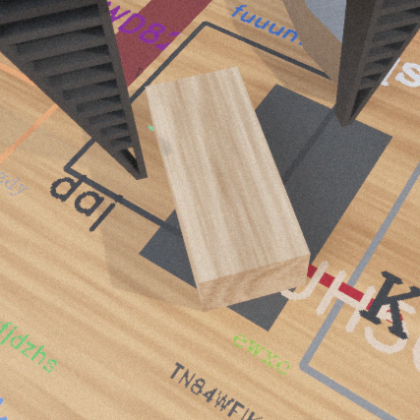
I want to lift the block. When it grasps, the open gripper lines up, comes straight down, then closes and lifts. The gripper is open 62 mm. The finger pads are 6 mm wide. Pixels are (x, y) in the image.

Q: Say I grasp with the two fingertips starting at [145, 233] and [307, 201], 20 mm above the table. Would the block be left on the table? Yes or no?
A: No
